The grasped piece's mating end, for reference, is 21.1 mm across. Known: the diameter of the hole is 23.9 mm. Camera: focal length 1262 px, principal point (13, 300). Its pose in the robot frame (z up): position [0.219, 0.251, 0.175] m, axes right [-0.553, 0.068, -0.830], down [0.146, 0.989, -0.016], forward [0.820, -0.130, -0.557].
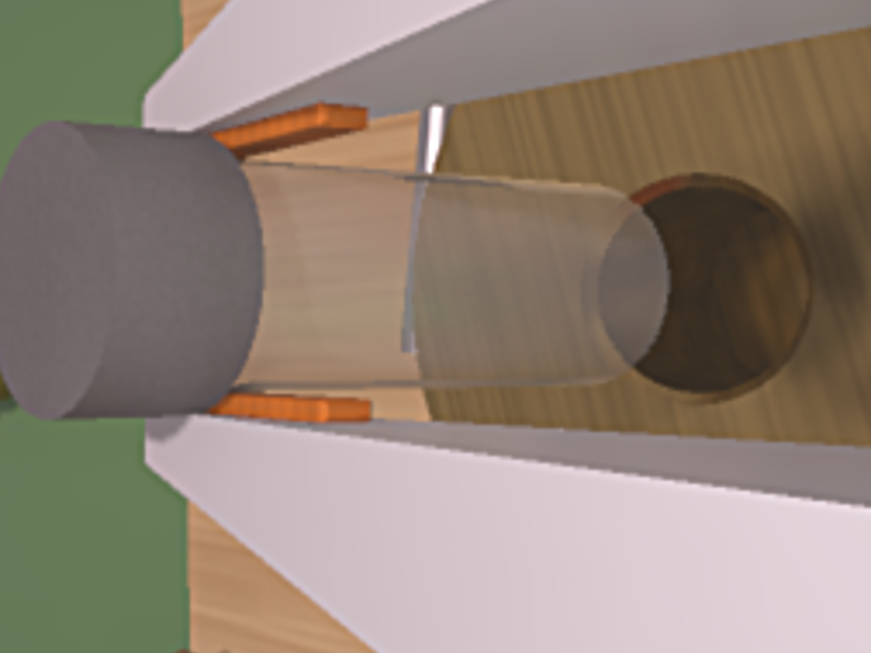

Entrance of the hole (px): (688, 289)
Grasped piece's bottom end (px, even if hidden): (587, 285)
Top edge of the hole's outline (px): (694, 185)
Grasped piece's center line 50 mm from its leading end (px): (178, 274)
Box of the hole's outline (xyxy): [591, 185, 800, 393]
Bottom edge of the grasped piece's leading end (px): (582, 374)
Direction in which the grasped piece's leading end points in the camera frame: [0.91, 0.02, 0.41]
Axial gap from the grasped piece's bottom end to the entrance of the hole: 20.5 mm
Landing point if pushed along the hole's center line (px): (690, 289)
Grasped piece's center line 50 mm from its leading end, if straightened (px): (240, 271)
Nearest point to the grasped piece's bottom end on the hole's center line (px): (585, 285)

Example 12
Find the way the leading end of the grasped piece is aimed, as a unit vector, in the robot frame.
[-0.17, 0.02, -0.99]

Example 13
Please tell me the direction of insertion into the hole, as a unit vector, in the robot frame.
[0.00, 0.00, -1.00]

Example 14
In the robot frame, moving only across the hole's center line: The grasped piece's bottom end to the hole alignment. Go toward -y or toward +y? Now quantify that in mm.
0.0 mm

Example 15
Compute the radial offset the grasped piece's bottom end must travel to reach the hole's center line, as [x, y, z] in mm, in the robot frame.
[0.2, 0.0, 0.0]

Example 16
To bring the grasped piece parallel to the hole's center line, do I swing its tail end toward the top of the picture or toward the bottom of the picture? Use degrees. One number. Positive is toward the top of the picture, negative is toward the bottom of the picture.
0

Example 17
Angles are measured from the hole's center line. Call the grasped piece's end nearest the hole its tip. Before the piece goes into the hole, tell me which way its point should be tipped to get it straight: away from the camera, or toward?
Away

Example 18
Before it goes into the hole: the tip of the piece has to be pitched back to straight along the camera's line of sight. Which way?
Away from the lens

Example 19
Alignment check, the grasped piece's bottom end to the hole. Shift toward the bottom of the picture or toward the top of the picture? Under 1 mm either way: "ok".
ok

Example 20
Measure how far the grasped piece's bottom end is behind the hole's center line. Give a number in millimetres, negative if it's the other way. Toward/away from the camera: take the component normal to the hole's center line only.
-0.2
